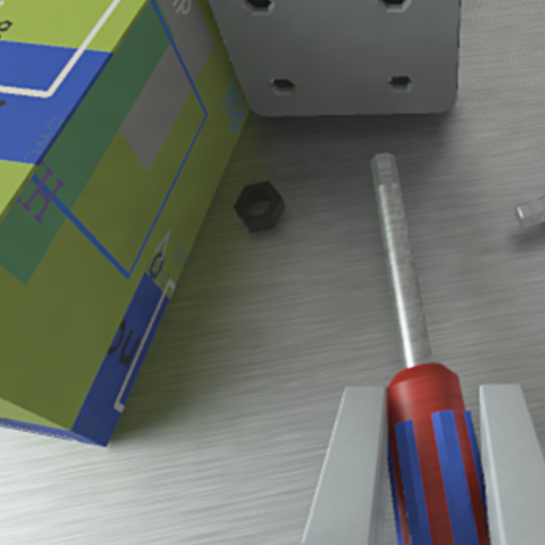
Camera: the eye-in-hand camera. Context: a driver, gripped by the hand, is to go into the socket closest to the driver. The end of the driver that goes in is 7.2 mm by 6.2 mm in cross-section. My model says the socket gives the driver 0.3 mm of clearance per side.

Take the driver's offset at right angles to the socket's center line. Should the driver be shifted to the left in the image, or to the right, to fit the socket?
It should be shifted to the right.

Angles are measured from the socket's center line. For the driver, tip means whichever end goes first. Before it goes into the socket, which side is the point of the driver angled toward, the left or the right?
It's angled toward the left.

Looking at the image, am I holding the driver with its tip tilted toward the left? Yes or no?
Yes

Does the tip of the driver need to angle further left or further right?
Further right
